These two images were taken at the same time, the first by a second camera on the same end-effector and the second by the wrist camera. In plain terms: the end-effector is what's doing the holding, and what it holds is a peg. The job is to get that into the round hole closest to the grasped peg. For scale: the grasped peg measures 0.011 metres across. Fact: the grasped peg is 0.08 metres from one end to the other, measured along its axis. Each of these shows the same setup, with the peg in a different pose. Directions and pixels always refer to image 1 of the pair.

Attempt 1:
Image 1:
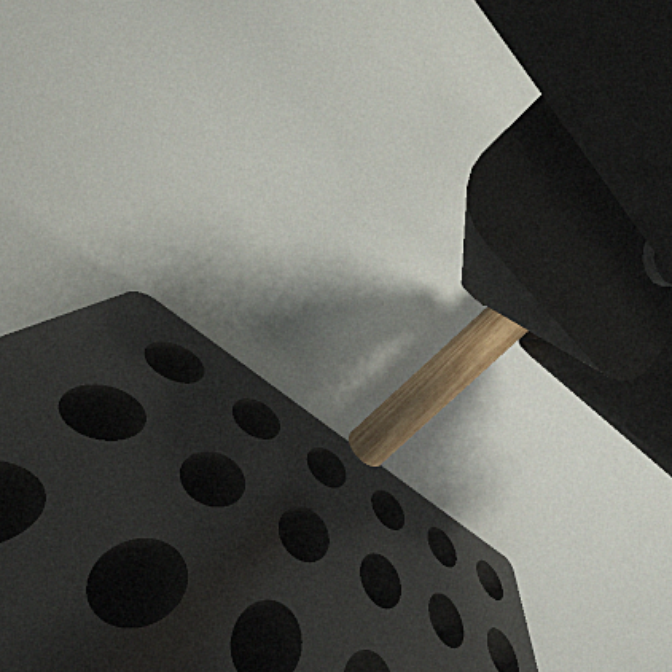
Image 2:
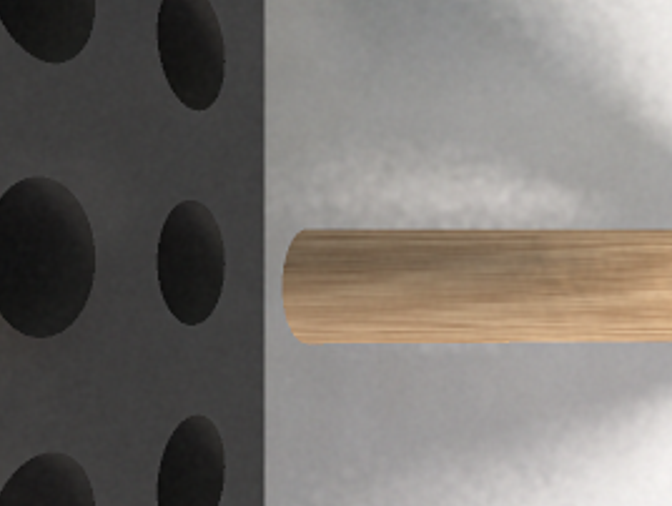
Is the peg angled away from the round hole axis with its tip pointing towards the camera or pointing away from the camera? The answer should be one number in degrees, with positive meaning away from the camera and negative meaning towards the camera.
1

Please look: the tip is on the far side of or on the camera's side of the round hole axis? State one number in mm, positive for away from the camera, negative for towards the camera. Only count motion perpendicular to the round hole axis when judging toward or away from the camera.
-1.7

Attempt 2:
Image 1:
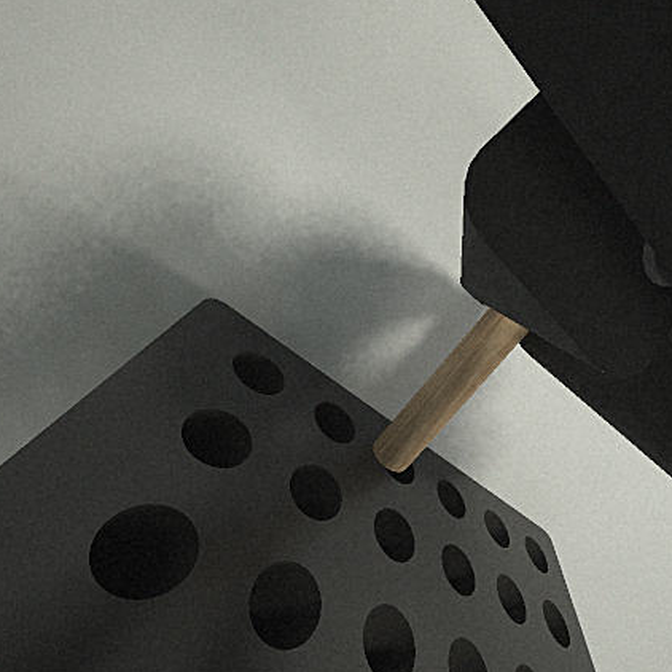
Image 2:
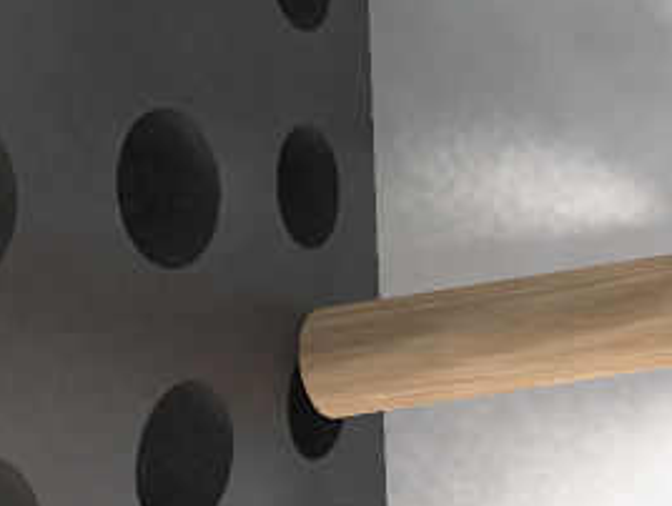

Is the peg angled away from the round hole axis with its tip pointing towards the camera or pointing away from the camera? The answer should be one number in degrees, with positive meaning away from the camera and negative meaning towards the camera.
5

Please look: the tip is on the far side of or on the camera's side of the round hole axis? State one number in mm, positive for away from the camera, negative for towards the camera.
-1.7
